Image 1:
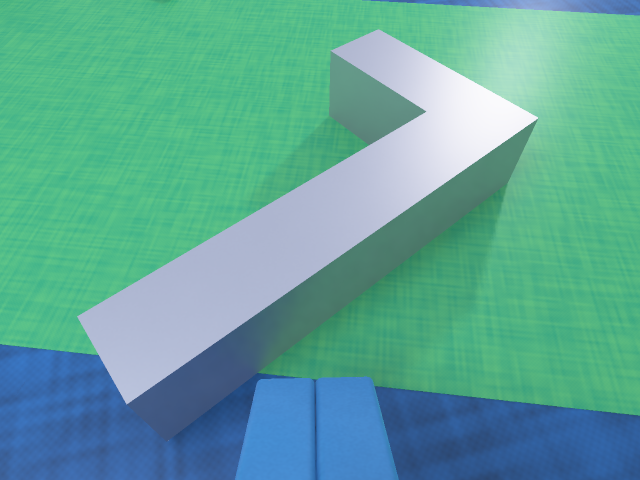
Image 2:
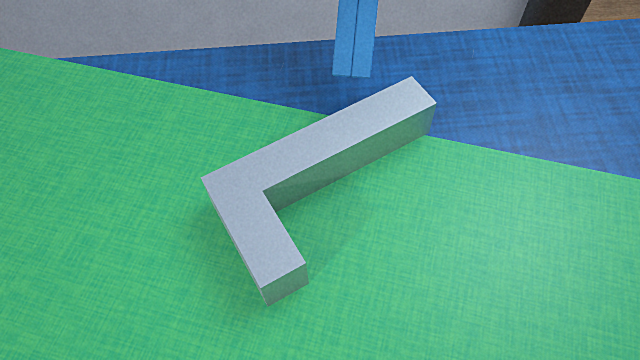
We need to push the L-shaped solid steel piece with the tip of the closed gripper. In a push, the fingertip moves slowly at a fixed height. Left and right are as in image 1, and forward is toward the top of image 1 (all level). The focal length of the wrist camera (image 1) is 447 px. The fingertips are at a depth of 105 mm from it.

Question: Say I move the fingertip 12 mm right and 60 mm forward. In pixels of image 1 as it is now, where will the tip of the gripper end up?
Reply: (355, 204)

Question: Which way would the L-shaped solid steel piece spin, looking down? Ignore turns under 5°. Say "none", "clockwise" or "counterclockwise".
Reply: clockwise

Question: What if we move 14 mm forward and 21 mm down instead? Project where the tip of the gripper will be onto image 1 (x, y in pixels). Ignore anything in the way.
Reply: (315, 370)
